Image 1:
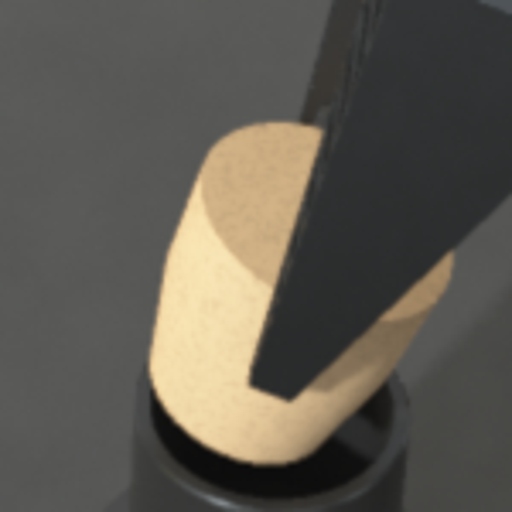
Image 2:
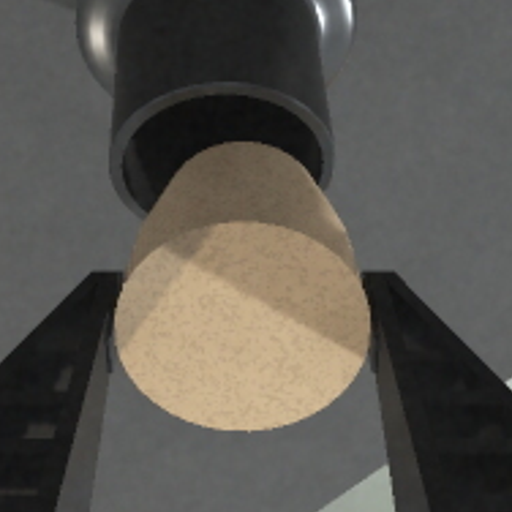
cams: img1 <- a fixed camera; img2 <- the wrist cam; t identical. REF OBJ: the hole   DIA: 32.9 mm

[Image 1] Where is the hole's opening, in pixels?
(272, 406)
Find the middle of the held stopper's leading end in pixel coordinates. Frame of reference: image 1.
(241, 387)
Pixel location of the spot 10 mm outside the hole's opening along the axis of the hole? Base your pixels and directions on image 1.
(275, 351)
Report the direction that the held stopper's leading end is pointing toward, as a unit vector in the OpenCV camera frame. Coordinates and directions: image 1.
[-0.34, 0.80, 0.50]
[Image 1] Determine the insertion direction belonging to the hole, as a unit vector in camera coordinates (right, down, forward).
[-0.03, 0.85, 0.53]
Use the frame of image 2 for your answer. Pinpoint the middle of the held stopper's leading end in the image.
(242, 211)
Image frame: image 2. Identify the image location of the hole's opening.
(222, 169)
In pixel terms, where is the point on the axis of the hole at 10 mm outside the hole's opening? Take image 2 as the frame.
(224, 215)
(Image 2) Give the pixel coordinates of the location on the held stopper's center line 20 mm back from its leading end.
(242, 282)
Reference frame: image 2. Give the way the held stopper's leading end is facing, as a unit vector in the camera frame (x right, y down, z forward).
[0.00, -0.43, 0.90]
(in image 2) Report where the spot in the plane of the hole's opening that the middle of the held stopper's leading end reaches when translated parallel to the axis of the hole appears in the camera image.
(241, 185)
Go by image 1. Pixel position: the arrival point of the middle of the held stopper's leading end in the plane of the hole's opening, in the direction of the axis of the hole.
(239, 418)
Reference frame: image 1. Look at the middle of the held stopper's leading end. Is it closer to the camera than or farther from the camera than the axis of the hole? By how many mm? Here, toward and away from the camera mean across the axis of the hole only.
2.6 mm closer
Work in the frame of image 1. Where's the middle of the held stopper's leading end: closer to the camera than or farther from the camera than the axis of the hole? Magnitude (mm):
2.6 mm closer
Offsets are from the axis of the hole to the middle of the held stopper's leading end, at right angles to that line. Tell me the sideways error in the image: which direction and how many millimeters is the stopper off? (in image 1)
Left, 4.2 mm
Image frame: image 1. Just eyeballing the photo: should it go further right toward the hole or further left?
It should go further right.
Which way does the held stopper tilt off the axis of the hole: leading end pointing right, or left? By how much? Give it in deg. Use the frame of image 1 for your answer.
18° left
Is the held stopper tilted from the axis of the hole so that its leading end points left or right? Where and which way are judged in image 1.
Left
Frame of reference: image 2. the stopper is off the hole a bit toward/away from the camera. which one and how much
away, 4.1 mm
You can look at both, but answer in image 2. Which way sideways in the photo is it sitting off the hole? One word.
right
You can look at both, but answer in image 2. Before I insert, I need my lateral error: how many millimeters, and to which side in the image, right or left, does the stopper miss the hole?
2.8 mm, right
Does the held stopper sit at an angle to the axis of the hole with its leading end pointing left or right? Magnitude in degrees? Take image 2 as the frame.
2° right
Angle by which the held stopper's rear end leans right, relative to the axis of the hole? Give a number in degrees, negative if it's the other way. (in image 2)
-2
